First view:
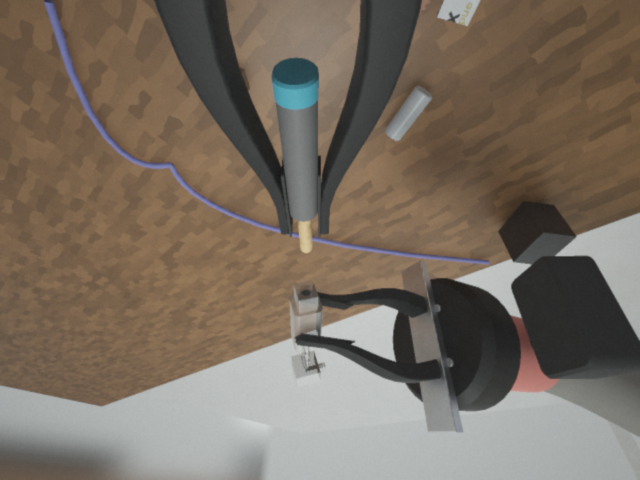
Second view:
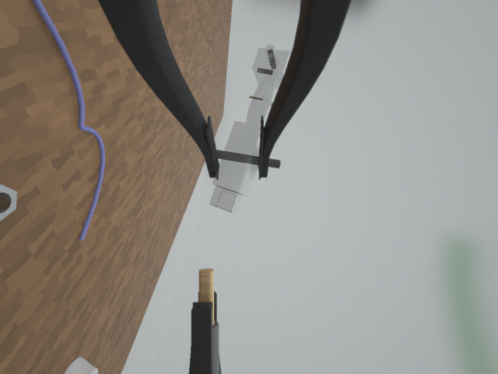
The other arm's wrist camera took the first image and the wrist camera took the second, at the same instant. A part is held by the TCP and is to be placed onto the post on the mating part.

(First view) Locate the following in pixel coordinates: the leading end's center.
(305, 289)
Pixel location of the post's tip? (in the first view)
(306, 245)
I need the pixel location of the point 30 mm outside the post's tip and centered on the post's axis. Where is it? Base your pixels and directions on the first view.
(308, 276)
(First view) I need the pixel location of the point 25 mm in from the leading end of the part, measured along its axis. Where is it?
(305, 321)
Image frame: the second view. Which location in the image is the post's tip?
(206, 270)
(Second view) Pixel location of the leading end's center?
(223, 209)
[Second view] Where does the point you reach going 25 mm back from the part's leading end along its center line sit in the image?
(240, 160)
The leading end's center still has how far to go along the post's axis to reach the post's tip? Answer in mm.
28.7 mm
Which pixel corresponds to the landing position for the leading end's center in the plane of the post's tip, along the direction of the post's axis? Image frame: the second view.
(223, 269)
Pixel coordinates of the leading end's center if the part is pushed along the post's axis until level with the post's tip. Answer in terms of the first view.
(303, 262)
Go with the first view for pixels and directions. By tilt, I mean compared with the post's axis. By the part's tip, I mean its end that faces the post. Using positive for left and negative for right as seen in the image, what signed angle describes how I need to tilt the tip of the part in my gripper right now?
3°
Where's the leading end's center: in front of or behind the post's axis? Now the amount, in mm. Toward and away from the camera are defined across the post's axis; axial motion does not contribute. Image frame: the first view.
in front, 7.9 mm
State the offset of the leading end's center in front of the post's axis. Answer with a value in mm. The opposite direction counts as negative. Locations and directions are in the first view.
7.9
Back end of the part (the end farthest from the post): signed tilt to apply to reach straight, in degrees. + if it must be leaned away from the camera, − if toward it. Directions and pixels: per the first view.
19°
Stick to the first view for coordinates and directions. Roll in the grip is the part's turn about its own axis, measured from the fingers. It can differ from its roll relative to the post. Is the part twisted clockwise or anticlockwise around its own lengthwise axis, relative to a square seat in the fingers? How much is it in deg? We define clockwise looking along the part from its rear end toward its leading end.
clockwise, 16 degrees
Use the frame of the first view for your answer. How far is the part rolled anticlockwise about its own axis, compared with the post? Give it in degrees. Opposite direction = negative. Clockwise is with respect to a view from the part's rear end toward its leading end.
-16
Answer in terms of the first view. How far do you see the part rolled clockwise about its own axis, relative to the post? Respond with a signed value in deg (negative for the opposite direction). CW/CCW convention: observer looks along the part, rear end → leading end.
16
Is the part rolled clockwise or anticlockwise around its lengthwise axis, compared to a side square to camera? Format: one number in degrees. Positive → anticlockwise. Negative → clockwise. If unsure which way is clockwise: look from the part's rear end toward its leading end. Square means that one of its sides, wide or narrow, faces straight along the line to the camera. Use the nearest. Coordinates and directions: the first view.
-14
